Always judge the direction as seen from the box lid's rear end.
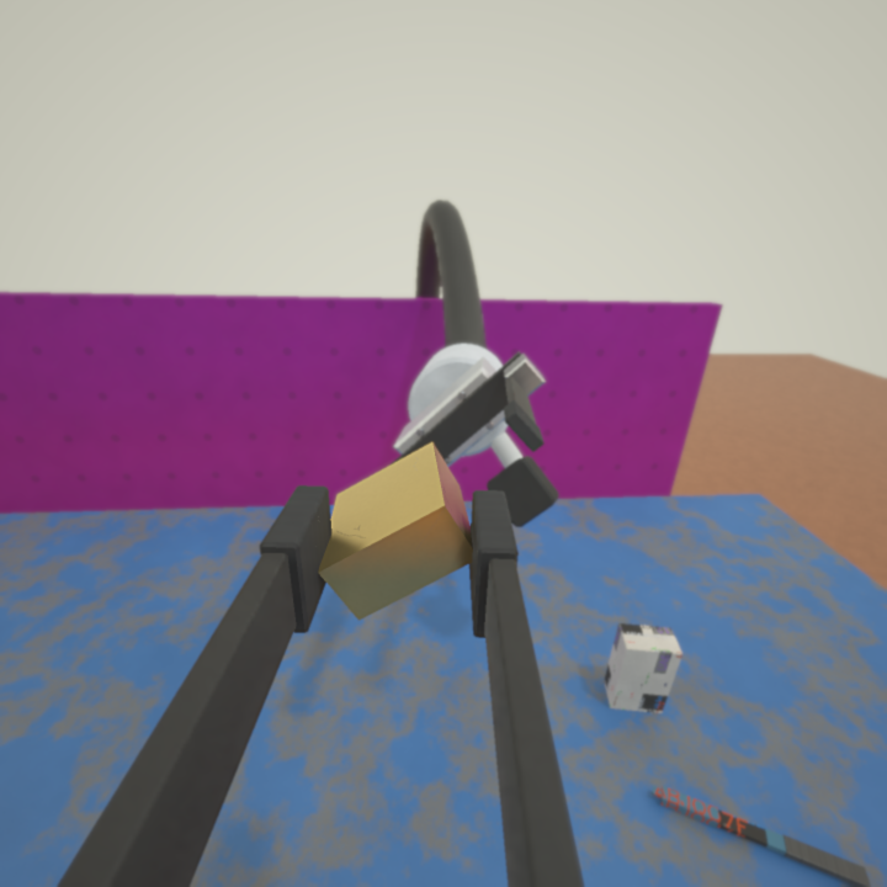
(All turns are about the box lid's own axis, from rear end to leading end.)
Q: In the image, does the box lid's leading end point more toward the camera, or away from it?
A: Away
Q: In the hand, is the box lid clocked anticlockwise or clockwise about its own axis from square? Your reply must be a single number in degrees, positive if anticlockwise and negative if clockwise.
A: 30.2
